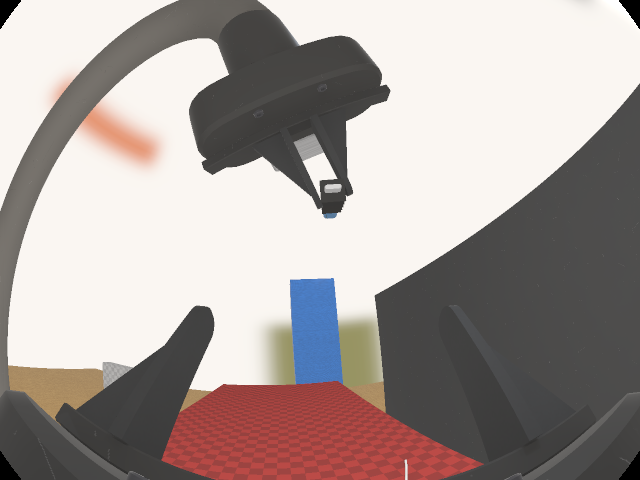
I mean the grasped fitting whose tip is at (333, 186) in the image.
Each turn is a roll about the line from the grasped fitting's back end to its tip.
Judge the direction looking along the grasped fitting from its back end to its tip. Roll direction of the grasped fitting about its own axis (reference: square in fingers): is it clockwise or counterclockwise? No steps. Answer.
Counterclockwise
